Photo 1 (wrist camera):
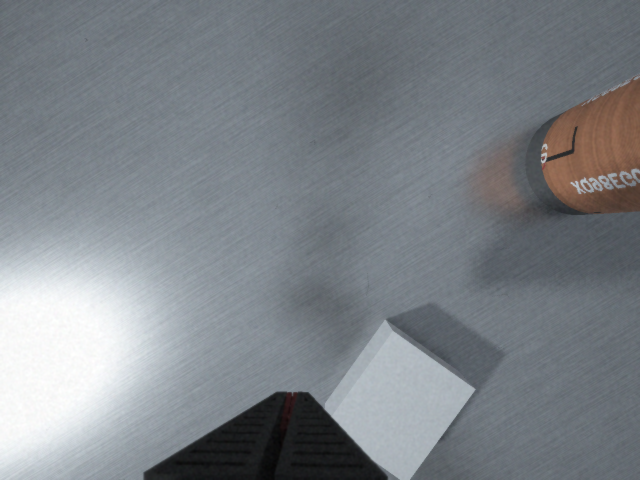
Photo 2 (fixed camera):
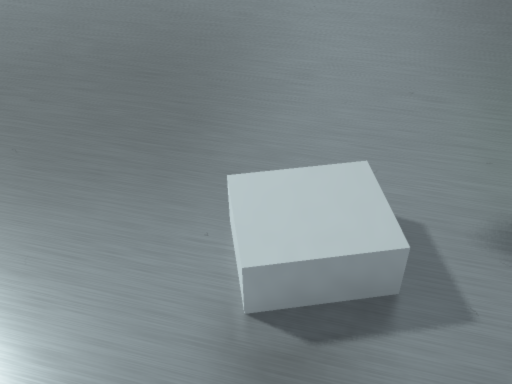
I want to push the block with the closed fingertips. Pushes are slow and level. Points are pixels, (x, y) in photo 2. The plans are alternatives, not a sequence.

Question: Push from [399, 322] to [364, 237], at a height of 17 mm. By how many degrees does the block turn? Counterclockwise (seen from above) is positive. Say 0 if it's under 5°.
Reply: 26

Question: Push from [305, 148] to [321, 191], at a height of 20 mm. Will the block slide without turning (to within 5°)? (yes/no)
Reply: no

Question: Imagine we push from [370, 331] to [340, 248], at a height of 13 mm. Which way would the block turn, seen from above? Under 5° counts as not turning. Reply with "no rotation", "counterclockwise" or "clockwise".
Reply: counterclockwise

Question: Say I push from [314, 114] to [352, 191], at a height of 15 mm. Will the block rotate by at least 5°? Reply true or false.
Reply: true

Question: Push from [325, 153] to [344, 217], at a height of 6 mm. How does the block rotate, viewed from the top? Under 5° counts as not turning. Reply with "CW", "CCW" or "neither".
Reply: CW

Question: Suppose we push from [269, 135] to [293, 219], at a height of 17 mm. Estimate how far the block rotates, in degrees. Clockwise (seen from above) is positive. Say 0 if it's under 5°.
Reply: -32

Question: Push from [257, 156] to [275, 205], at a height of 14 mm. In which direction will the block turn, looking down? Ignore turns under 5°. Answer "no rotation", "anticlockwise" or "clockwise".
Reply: anticlockwise

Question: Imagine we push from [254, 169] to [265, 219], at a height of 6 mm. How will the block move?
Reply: It slides, and turns counterclockwise by about 30° (seen from above).

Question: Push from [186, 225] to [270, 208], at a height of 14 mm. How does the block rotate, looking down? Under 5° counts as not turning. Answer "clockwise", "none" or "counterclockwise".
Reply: clockwise

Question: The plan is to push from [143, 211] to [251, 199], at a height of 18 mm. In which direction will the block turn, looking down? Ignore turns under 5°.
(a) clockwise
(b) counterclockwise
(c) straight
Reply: a
